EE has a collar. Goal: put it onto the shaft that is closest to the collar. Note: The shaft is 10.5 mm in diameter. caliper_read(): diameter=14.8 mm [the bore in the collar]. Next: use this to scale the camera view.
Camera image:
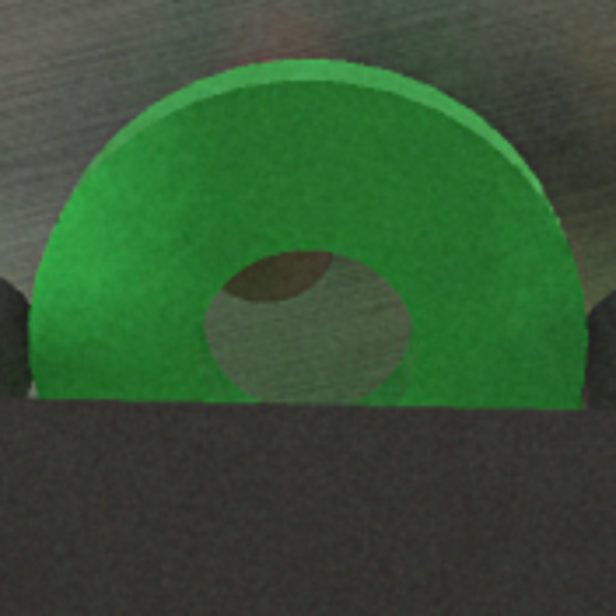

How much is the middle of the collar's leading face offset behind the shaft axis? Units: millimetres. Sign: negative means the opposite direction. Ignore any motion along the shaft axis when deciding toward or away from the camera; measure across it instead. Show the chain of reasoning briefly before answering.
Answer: Leading end at (307, 318), shaft at (264, 235)
Gap along the axis ≈ 1.8 mm
Pushed straight on, it lands at (307, 308)
Its miss has a component of 71.2 px away from the viewer
Scale that way ≈ 13.03 px/mm
Offset = 71.2 / 13.03 = 5.5 mm
Final answer: 5.5
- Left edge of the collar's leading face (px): (43, 303)
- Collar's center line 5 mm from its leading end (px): (307, 346)
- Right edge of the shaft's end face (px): (337, 239)
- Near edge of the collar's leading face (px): (323, 59)
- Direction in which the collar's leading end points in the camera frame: [0.02, -0.36, 0.93]
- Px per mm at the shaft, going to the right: 14.1
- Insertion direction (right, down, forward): [0.02, -0.36, 0.93]
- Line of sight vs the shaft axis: 20°
